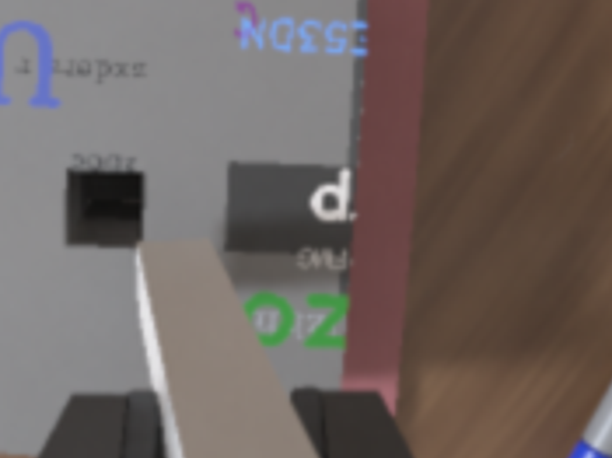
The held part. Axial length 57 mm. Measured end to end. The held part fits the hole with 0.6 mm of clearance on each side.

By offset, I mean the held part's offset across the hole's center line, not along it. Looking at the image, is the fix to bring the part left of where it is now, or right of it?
The fix is to bring it left.
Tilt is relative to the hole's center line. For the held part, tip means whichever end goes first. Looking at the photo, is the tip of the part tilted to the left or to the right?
To the left.
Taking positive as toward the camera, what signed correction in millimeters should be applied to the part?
+3.6 mm
